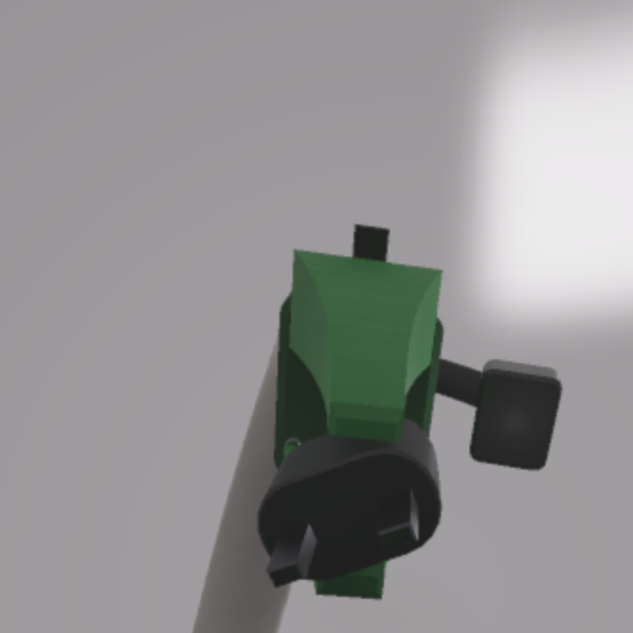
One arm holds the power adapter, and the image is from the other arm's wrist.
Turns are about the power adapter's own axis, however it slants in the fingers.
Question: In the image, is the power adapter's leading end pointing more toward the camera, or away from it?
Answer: Toward
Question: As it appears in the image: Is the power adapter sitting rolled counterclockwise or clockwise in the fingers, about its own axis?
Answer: Counterclockwise
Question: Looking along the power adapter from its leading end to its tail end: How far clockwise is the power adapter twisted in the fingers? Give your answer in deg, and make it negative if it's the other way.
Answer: -27
